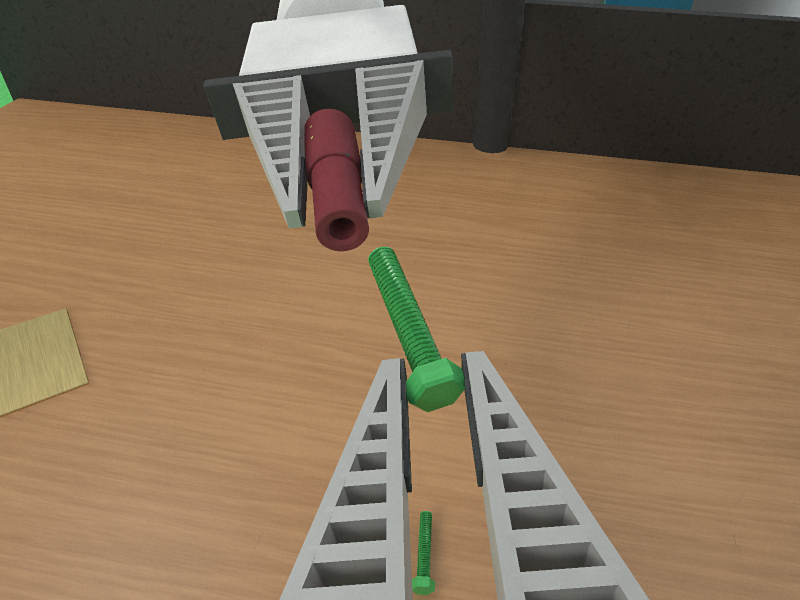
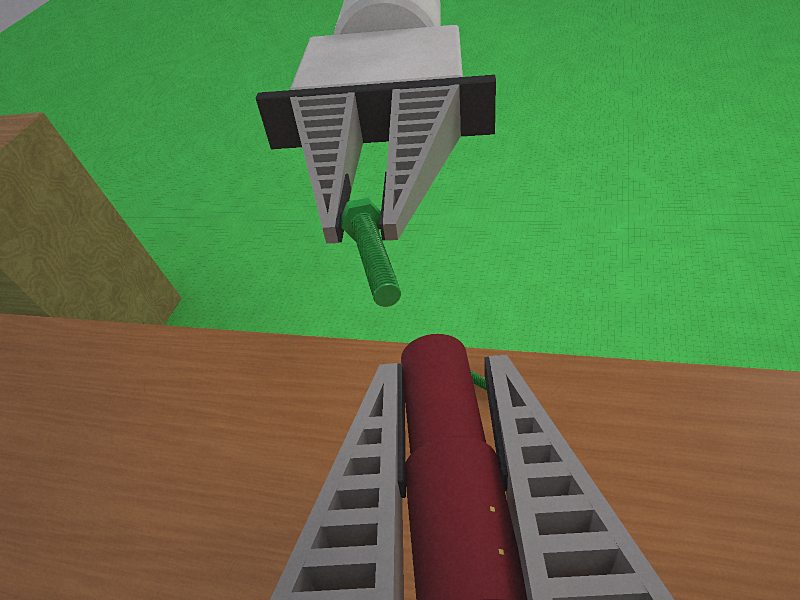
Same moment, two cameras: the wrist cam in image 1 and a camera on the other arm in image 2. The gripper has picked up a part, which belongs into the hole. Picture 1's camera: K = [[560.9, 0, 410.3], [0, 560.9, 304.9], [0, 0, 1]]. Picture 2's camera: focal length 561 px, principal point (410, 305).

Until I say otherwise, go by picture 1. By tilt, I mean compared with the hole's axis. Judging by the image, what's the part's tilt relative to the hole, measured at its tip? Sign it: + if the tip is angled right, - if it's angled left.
-9°
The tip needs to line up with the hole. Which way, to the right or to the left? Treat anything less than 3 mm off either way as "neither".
Left
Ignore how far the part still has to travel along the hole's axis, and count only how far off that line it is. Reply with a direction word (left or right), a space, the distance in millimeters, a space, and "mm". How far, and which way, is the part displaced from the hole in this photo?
right 9.9 mm
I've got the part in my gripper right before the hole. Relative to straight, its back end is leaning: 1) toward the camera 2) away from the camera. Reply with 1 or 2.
2
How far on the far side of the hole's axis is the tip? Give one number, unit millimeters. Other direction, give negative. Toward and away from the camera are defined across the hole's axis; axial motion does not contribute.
-4.7
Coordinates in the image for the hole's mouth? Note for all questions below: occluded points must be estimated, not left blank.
(342, 231)
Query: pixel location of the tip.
(381, 256)
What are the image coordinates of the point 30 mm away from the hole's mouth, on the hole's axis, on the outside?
(351, 299)
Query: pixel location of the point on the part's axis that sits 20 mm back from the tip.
(403, 308)
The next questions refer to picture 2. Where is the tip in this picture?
(387, 296)
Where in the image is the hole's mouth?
(433, 355)
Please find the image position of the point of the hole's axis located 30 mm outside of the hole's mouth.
(421, 280)
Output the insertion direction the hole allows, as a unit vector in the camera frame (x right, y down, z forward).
[0.09, 0.67, -0.74]
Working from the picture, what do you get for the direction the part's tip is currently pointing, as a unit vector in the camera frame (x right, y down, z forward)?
[0.22, 0.58, -0.78]
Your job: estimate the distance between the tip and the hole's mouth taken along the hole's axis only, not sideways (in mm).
19.7
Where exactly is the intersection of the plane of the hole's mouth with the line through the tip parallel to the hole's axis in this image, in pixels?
(392, 348)
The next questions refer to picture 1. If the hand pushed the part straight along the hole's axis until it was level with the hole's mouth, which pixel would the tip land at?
(372, 214)
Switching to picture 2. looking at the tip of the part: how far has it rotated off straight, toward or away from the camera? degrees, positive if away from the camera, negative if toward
-4°
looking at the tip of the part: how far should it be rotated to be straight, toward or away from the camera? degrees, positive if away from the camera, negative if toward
+4°
